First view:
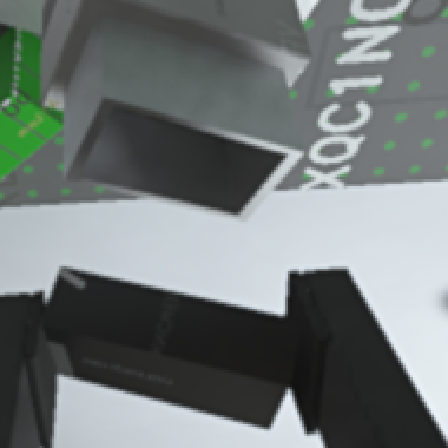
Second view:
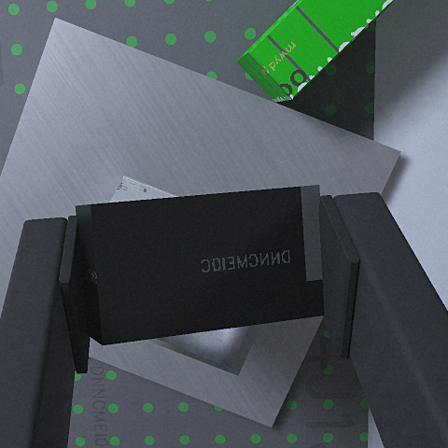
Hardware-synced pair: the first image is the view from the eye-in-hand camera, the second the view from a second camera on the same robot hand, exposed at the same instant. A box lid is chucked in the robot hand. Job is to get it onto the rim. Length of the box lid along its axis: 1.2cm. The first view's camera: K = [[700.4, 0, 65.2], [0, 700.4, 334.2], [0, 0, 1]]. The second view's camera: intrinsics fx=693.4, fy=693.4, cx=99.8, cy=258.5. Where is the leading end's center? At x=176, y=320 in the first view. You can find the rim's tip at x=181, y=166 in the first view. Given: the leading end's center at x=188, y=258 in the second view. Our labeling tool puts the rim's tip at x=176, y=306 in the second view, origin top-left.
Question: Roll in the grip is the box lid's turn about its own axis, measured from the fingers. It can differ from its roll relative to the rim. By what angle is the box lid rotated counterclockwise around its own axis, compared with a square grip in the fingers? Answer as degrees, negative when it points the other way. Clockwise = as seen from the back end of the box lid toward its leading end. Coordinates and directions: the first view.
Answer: 0
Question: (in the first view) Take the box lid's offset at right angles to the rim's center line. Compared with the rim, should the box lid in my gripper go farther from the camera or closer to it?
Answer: It should go closer to the camera.
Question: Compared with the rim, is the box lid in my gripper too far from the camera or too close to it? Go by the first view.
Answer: It's too far from the camera.
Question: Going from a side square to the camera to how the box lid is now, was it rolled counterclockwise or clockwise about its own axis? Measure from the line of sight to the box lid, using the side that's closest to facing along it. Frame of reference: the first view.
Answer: counterclockwise
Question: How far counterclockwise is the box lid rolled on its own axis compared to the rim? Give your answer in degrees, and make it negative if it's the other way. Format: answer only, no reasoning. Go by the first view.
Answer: 25
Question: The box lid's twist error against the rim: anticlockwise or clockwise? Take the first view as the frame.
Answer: The twist error is anticlockwise.
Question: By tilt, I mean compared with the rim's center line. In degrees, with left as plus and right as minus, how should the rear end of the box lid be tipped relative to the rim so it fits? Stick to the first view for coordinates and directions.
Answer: -20°
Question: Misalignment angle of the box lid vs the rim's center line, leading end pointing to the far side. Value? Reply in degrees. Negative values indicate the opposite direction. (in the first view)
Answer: -5
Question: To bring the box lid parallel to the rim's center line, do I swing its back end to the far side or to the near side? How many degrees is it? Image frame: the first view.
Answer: 5 deg to the near side
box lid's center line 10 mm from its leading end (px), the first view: x=162, y=367
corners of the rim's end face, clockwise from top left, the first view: x=103, y=96, x=304, y=152, x=245, y=222, x=64, y=178
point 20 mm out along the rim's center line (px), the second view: x=179, y=331
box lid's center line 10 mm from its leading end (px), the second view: x=209, y=261
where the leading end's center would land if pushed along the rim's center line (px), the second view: x=183, y=238
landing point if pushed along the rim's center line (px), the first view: x=166, y=222
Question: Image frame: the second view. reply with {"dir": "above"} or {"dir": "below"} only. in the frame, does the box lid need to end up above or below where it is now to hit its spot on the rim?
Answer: {"dir": "below"}
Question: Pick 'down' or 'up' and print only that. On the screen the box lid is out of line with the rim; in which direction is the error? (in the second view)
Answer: up
